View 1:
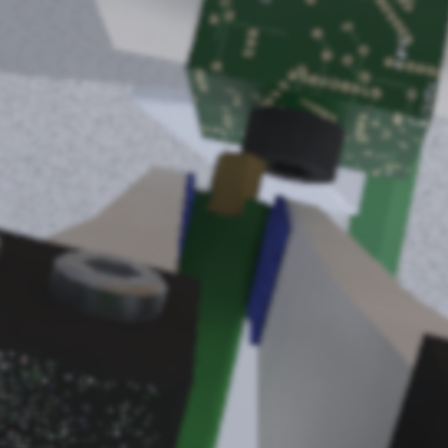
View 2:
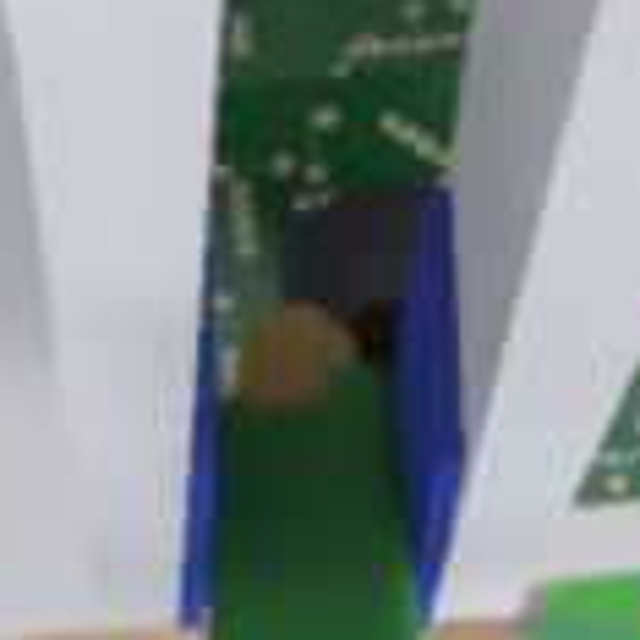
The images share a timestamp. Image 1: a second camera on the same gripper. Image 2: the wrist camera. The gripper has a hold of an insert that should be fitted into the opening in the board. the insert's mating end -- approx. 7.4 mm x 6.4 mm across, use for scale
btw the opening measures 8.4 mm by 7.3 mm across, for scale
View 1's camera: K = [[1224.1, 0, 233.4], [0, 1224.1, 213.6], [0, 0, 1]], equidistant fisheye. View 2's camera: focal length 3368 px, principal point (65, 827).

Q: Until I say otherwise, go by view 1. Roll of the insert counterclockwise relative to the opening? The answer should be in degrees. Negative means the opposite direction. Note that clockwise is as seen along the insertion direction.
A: 9
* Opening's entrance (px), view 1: (286, 169)
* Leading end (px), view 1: (241, 158)
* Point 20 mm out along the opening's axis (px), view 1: (255, 305)
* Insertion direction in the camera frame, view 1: [0.23, -0.95, 0.20]
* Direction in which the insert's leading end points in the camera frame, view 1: [0.23, -0.95, 0.20]
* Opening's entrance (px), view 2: (403, 348)
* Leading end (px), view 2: (292, 349)
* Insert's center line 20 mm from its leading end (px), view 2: (308, 572)
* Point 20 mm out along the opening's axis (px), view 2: (427, 572)
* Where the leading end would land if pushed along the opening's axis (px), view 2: (291, 348)
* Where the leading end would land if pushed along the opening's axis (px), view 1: (241, 157)
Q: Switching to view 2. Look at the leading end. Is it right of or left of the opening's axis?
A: Left
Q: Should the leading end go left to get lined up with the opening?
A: No
